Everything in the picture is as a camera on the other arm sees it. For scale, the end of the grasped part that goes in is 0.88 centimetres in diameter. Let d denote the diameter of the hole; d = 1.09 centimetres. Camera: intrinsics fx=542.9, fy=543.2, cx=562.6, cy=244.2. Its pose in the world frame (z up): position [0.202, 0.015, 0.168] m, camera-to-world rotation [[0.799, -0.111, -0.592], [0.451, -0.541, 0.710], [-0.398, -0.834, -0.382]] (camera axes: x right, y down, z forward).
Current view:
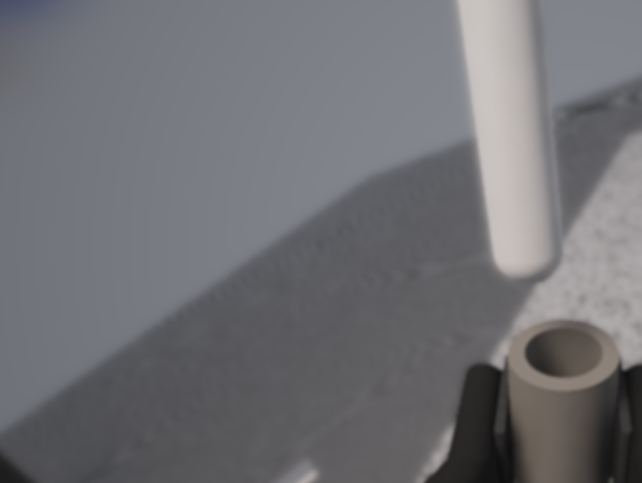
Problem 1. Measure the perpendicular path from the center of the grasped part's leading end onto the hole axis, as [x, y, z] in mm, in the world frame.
[2.6, 2.9, -1.6]
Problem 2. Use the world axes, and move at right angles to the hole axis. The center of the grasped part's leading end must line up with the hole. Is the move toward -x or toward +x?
+x
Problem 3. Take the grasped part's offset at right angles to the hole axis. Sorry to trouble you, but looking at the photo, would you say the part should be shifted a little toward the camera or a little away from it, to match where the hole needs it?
away
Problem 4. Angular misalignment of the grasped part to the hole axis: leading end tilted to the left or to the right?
Right
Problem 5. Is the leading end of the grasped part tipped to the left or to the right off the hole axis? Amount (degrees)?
Right, 5°
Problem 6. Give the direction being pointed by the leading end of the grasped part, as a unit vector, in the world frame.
[-0.24, -0.23, -0.94]
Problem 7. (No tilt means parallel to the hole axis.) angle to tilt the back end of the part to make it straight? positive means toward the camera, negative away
+8°
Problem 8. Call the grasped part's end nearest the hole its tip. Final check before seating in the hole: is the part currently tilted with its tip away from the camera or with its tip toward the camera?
It is tilted with its tip 8° toward the camera.
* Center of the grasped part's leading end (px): (532, 281)
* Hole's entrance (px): (563, 351)
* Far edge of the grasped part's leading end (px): (532, 274)
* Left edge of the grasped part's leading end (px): (516, 282)
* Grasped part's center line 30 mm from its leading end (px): (503, 25)
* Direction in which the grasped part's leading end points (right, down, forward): [0.09, 0.94, 0.34]
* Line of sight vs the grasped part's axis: 67°
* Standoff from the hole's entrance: 12.1 mm
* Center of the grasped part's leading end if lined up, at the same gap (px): (564, 276)
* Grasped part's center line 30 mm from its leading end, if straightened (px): (525, 25)
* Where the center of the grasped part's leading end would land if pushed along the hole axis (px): (534, 357)
